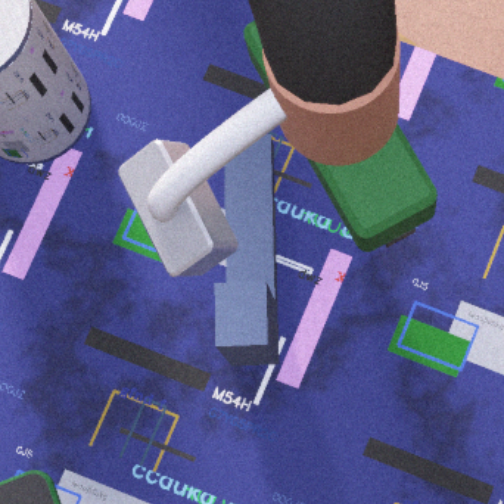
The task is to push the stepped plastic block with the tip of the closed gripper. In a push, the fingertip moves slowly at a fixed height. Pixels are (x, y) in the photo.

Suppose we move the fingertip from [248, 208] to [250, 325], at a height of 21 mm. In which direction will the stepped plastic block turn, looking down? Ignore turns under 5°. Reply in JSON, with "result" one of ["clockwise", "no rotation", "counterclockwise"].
{"result": "no rotation"}
